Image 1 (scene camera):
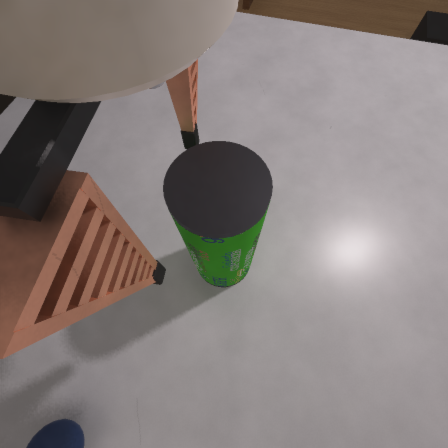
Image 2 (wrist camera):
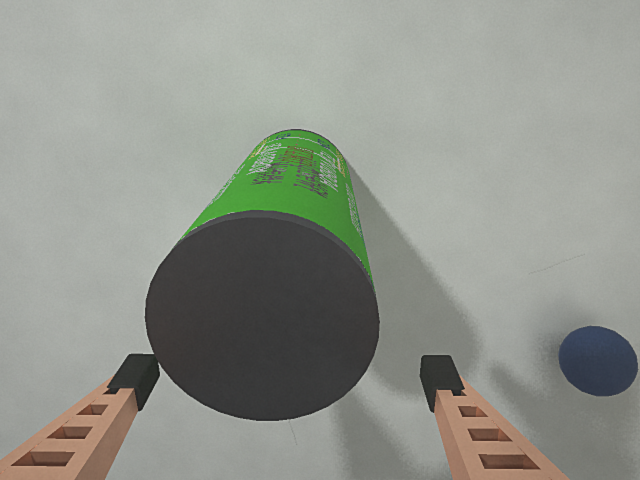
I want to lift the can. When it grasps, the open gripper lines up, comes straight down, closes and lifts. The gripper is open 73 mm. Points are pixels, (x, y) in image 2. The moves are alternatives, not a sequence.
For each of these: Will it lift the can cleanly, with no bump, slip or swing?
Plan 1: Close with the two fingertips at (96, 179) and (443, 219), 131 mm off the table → No
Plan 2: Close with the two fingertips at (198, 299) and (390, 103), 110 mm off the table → No
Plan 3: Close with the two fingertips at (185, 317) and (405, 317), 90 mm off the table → No
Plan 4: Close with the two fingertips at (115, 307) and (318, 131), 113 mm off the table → No
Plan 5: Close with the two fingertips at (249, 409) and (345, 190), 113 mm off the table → Yes
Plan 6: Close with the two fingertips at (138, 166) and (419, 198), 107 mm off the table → No
